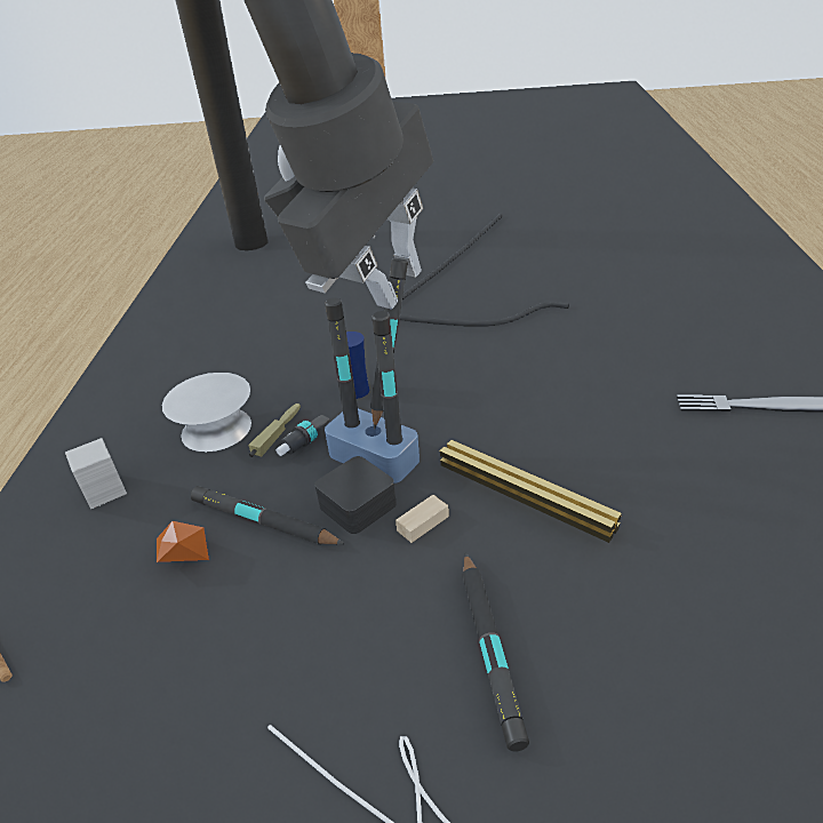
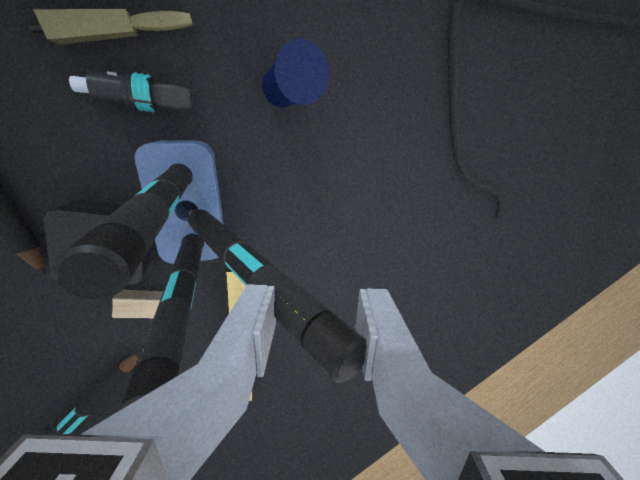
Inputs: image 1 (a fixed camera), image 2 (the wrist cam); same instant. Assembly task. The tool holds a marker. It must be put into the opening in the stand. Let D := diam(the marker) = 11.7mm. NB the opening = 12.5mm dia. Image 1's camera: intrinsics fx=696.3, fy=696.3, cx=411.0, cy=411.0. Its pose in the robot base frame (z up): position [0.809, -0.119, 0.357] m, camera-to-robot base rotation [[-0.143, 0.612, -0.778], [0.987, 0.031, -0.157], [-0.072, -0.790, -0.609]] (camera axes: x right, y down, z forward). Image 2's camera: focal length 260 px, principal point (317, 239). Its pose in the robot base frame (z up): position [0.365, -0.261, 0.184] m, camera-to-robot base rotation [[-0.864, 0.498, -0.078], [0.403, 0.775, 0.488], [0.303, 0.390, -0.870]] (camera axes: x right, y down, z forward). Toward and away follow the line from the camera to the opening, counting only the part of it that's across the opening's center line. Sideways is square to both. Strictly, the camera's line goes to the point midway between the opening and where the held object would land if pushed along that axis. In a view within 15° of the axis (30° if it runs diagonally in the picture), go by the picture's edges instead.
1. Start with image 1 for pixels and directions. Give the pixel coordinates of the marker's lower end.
(374, 428)
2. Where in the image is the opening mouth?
(373, 431)
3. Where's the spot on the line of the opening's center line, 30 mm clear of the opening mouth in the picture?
(368, 399)
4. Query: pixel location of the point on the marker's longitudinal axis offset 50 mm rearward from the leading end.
(383, 366)
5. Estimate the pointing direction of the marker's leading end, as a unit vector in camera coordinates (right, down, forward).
[-0.16, 0.92, 0.35]
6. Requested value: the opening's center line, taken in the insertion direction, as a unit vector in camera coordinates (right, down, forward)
[0.07, 0.79, 0.61]
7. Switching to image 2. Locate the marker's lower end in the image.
(190, 211)
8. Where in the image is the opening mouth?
(186, 211)
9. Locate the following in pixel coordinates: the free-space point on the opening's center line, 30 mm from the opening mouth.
(178, 229)
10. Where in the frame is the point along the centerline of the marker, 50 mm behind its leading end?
(223, 241)
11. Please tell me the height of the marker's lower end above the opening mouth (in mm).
0.8 mm
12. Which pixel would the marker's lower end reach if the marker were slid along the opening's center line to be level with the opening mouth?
(190, 210)
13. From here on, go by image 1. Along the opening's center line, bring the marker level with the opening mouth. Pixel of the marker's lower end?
(374, 429)
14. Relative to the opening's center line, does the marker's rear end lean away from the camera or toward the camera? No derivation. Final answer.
away
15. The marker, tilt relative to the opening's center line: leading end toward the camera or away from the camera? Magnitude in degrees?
toward, 15°
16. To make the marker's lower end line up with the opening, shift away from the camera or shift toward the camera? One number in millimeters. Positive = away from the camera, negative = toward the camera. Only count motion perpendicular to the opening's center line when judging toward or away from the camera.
-1.5
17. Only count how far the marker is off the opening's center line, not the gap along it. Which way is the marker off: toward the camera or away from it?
Away from the camera, 1.5 mm.
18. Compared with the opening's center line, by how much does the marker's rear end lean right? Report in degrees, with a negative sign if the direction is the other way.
15
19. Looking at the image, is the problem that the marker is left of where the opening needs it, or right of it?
It's right of it.
